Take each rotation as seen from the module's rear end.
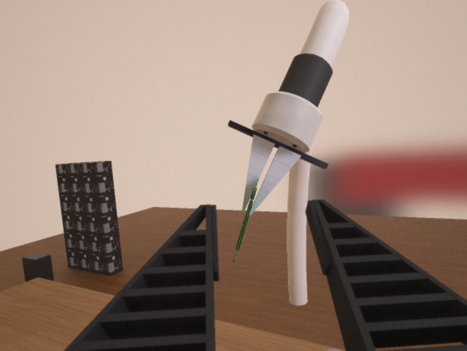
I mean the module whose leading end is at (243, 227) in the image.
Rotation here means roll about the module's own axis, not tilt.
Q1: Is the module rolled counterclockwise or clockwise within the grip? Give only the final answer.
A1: clockwise
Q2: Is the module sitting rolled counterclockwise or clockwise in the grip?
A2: clockwise
